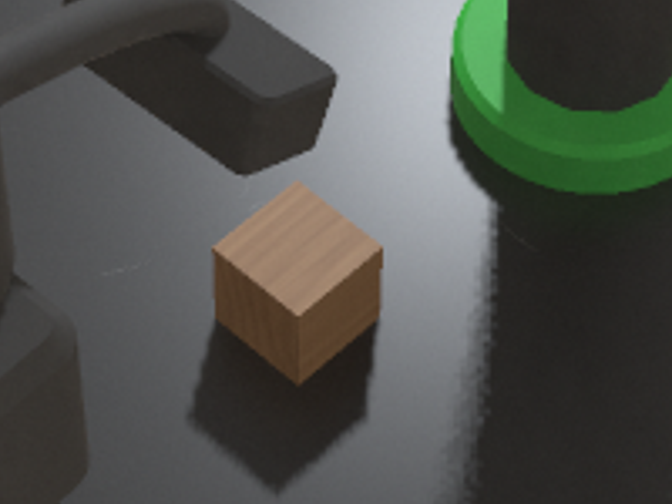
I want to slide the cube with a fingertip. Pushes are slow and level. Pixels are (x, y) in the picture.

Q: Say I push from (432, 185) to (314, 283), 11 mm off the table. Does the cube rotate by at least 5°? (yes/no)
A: no
